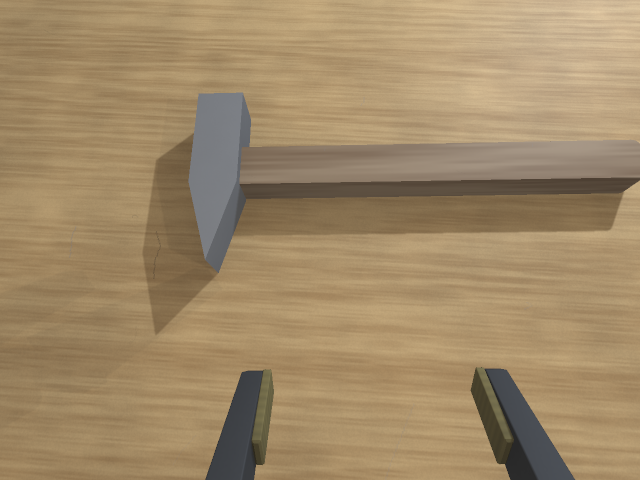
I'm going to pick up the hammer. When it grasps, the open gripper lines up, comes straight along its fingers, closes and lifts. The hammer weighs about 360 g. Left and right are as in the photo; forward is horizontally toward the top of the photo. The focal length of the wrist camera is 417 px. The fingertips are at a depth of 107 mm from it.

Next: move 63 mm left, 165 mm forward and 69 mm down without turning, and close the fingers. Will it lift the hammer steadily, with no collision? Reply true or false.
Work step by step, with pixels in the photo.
Open fingertips: (187, 66) and (279, 63)
Their height above the table: 21 mm
Way in: clear.
Between the pads: nothing. They close 7 mm to the side of it.
Answer: false

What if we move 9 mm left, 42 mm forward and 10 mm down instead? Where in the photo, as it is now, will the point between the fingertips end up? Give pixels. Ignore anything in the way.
(334, 239)

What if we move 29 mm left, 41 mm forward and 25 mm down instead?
(276, 255)

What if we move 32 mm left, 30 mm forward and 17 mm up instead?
(243, 246)
